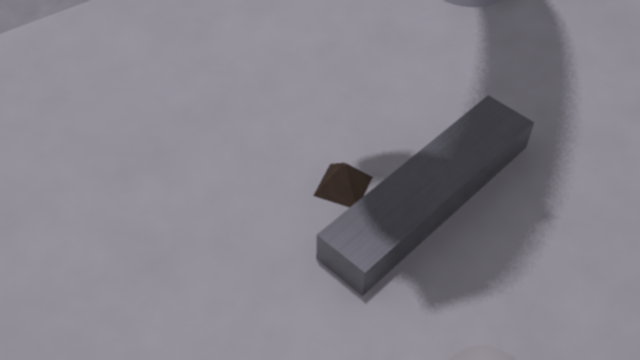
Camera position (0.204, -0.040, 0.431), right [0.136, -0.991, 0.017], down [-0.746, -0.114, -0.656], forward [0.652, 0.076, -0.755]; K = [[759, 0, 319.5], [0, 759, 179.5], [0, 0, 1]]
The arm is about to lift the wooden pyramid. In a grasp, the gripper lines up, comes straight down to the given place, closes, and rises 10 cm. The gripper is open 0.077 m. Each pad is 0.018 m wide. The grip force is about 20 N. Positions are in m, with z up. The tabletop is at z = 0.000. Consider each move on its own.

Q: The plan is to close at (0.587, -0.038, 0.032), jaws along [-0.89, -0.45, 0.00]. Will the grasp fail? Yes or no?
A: Yes

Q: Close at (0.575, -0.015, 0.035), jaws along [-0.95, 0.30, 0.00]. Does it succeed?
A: No
